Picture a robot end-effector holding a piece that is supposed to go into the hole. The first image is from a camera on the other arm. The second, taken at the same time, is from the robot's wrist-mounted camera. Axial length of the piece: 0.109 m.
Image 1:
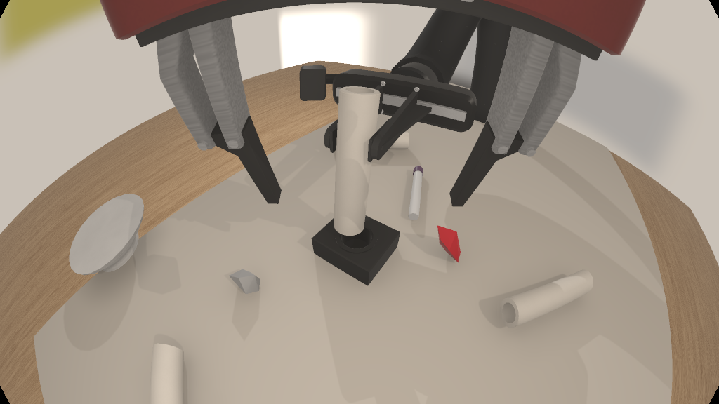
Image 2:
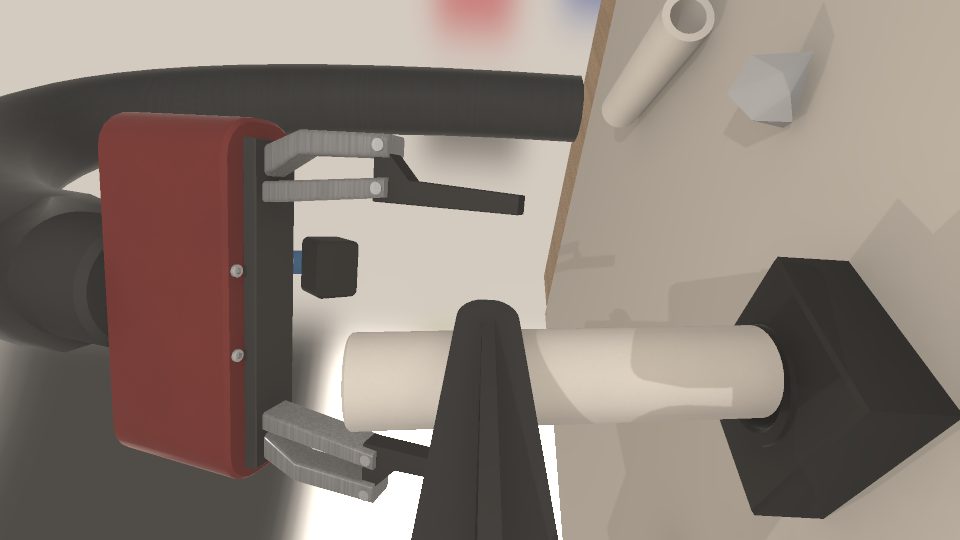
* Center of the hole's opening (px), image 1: (356, 235)
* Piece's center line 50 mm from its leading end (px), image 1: (353, 172)
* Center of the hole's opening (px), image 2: (753, 383)
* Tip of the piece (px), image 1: (348, 225)
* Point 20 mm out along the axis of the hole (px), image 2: (685, 379)
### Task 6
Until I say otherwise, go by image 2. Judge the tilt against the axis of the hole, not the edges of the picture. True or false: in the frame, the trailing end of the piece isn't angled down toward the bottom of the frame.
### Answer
False
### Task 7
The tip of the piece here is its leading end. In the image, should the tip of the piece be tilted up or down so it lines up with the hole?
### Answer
down
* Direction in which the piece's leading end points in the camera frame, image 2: [1.00, -0.01, 0.08]
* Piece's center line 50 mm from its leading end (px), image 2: (575, 375)
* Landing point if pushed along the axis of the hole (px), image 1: (348, 229)
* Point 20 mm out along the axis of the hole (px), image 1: (356, 218)
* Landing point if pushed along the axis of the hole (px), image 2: (770, 371)
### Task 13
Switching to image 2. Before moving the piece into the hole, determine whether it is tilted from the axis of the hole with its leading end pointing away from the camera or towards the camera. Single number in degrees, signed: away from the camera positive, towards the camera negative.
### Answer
3
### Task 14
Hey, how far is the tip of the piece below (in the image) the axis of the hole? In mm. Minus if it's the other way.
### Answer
-3.6
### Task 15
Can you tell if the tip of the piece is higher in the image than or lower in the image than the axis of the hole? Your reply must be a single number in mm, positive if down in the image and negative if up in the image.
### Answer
-3.6
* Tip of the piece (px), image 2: (753, 370)
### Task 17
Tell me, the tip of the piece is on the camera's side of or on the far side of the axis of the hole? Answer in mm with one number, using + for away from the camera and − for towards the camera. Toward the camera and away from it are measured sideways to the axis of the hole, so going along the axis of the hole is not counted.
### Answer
-8.9
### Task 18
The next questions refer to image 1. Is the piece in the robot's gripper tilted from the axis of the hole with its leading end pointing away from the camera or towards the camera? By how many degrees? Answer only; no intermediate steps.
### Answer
Towards, 4 degrees
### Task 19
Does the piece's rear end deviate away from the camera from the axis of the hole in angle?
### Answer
Yes
